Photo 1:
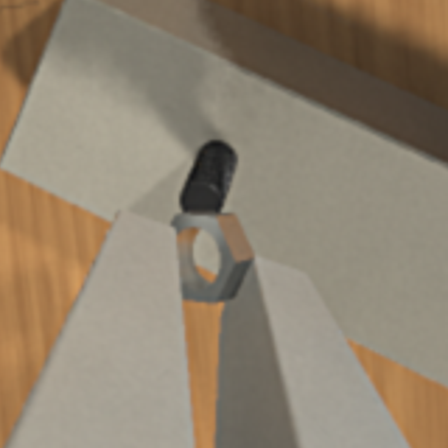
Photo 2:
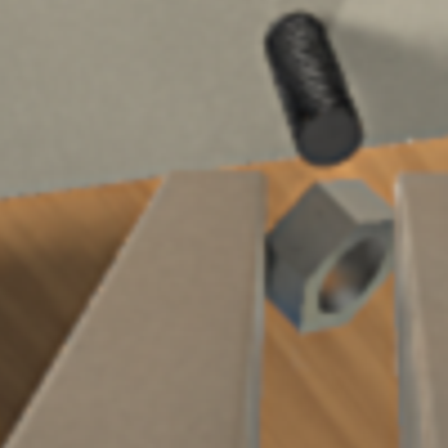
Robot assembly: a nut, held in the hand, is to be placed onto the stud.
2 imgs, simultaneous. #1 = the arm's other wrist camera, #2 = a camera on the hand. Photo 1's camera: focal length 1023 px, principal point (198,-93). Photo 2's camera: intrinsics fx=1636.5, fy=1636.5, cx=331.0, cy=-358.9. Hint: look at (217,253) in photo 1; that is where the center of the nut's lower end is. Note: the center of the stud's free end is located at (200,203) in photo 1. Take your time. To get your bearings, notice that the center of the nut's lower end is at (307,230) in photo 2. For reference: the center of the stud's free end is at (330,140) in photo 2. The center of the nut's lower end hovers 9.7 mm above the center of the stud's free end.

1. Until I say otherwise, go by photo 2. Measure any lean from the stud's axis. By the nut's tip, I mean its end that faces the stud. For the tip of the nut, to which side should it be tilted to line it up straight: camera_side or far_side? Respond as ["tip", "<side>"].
["tip", "far_side"]
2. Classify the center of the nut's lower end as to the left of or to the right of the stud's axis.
Left
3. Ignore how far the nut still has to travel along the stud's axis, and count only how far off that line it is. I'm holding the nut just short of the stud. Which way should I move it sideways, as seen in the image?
Right.
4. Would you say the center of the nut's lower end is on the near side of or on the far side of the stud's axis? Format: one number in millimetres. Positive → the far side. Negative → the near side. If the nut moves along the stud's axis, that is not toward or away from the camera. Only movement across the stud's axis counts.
-1.0
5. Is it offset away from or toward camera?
Toward
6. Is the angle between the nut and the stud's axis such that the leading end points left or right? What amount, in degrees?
Left, 24.8°
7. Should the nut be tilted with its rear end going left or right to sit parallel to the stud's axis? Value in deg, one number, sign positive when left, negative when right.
+24.8
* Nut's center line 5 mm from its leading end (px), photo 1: (195,258)
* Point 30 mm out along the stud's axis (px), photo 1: (149,335)
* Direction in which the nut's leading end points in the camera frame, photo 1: [0.53, 0.17, 0.83]
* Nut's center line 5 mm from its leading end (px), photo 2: (351,274)
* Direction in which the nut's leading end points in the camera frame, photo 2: [-0.66, -0.42, 0.63]
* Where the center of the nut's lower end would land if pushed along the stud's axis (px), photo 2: (282,148)
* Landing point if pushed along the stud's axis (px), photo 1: (228,216)
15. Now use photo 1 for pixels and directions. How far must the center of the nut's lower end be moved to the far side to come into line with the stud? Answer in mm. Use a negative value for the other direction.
-0.3
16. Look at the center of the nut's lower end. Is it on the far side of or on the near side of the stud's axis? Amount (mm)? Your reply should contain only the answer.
Far side, 0.3 mm
